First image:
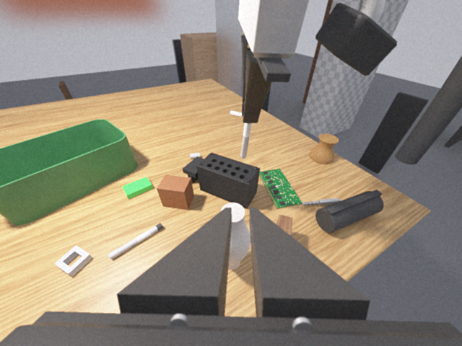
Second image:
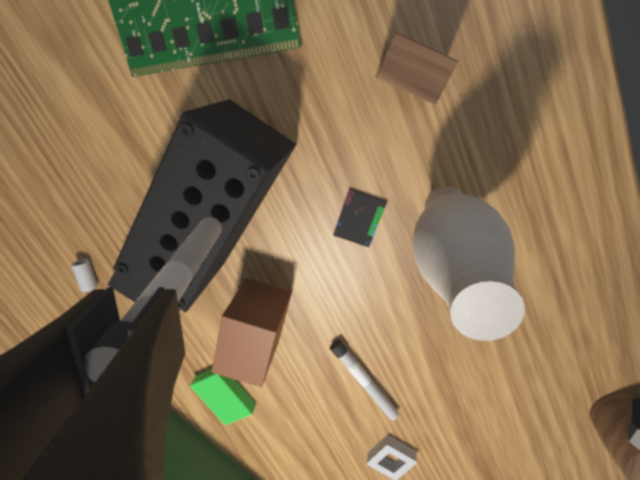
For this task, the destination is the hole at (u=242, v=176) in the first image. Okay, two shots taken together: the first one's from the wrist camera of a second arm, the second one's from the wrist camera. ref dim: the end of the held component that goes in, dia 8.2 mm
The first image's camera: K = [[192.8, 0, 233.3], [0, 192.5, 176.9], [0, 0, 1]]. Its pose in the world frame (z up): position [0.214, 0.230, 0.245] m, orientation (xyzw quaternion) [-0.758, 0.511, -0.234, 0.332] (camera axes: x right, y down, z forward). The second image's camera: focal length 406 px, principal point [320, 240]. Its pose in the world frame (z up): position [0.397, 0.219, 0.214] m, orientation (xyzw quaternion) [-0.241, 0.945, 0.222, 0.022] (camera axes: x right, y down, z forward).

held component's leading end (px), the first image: [243, 156]
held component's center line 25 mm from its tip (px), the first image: [245, 142]
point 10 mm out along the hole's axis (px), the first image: [242, 172]
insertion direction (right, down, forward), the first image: [-0.01, 0.74, 0.67]
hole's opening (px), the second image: [234, 188]
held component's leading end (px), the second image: [210, 227]
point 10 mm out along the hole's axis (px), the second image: [226, 195]
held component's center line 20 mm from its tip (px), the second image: [195, 249]
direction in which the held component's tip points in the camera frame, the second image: [0.00, -0.38, 0.93]
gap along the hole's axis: 44 mm
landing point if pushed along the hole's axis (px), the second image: [248, 190]
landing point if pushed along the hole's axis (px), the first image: [242, 179]

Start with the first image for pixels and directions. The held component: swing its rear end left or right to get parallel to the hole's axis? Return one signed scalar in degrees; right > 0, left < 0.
-4

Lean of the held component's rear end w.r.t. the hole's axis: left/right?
right

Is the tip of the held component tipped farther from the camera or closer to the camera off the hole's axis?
farther

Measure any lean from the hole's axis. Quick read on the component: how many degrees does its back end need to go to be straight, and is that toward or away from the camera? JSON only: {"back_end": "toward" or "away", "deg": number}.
{"back_end": "away", "deg": 8}

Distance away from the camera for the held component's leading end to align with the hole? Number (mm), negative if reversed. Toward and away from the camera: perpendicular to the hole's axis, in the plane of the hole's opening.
+7

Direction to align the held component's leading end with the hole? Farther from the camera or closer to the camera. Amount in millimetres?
7 mm farther
